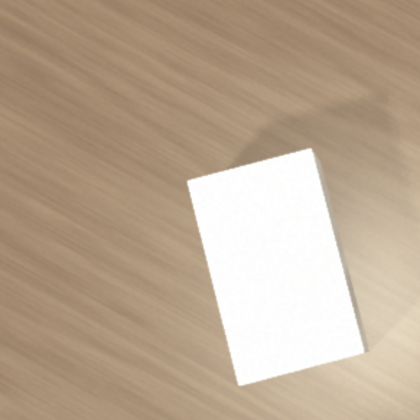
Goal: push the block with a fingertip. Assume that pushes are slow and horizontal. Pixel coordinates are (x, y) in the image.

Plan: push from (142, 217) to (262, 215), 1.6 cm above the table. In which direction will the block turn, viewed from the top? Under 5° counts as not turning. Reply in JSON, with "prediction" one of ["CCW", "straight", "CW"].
{"prediction": "CW"}
